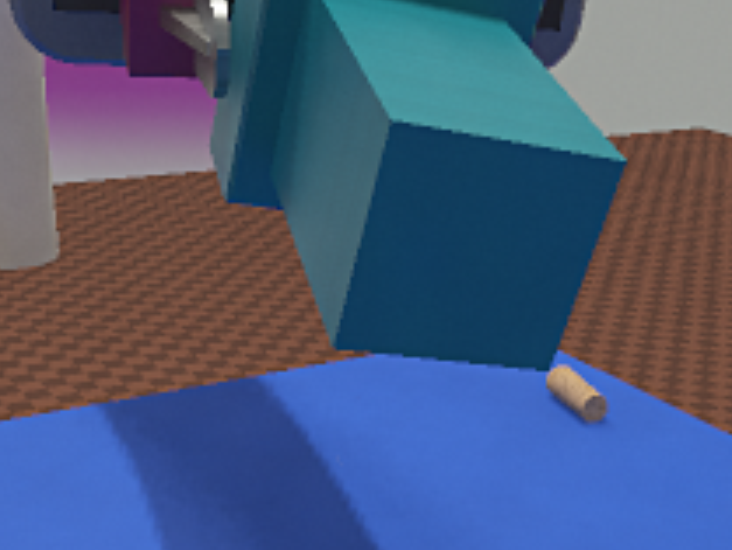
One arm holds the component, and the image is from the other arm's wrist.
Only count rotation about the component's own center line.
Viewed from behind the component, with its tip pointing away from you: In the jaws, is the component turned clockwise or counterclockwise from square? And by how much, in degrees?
Counterclockwise, 8°
